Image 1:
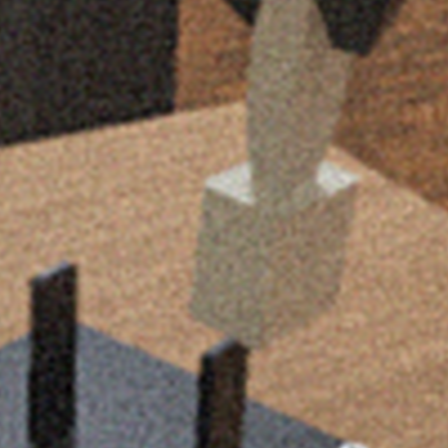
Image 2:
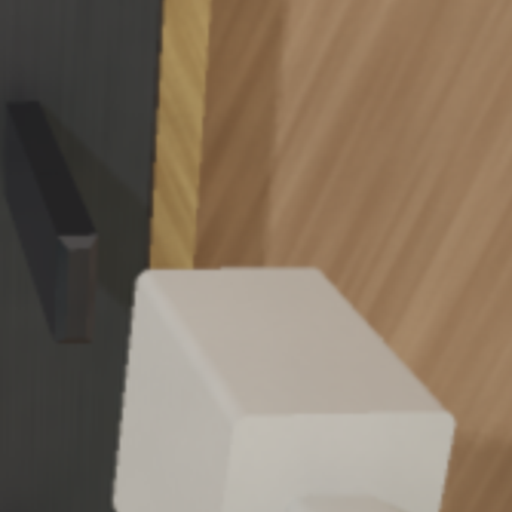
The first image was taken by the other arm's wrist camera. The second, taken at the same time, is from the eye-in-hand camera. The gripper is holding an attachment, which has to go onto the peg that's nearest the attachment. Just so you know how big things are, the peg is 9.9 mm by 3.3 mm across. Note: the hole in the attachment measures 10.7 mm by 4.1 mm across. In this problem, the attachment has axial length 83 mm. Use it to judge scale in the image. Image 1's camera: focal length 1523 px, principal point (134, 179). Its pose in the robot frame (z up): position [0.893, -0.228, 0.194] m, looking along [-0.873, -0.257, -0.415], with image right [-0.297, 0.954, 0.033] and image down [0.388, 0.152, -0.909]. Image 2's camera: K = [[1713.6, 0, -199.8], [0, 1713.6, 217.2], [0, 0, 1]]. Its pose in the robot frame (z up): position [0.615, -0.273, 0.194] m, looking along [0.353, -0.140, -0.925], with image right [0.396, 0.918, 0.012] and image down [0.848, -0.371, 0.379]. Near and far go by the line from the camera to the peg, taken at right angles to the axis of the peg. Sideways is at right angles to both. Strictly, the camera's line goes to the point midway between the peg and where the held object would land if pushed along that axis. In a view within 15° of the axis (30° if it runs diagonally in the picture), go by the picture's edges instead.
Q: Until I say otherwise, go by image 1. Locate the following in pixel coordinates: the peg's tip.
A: (225, 342)

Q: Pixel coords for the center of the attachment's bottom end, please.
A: (263, 310)

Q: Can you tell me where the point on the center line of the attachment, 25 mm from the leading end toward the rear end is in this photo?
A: (284, 168)

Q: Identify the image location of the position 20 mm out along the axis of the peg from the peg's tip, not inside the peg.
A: (232, 234)

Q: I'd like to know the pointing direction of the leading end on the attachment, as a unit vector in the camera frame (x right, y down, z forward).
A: [-0.09, 0.89, 0.45]

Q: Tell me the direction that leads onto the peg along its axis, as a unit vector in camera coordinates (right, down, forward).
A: [-0.03, 0.91, 0.42]

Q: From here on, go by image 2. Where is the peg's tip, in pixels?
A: (77, 294)

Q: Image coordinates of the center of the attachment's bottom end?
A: (215, 391)

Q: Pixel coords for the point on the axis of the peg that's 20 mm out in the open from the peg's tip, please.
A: (122, 410)

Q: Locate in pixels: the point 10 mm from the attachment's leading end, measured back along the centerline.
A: (257, 455)

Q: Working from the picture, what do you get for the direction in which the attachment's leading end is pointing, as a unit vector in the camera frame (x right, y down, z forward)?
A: [-0.08, -0.37, 0.92]

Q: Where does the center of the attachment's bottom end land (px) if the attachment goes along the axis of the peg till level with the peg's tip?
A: (184, 329)

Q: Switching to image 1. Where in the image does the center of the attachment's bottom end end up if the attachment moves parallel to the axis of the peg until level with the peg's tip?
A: (258, 370)

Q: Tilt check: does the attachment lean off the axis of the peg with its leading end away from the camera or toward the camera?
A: away

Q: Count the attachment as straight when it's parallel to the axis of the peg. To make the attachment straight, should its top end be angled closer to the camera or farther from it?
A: It should be angled farther from the camera.

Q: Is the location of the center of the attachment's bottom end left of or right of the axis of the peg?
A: right

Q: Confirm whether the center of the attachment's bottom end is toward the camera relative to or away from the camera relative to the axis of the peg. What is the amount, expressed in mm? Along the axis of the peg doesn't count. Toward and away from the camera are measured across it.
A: 7.9 mm toward

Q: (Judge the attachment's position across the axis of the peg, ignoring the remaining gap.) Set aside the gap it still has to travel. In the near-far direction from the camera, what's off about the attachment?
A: It's too near the camera.

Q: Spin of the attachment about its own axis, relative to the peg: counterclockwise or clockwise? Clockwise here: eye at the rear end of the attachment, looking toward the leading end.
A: clockwise

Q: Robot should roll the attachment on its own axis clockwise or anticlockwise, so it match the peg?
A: anticlockwise

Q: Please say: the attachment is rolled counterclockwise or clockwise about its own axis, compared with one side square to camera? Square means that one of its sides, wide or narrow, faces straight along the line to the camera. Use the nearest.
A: clockwise

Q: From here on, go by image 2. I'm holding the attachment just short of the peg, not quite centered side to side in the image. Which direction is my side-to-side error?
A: Rightward.

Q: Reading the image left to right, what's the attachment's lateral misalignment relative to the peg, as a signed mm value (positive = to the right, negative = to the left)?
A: +6.9 mm
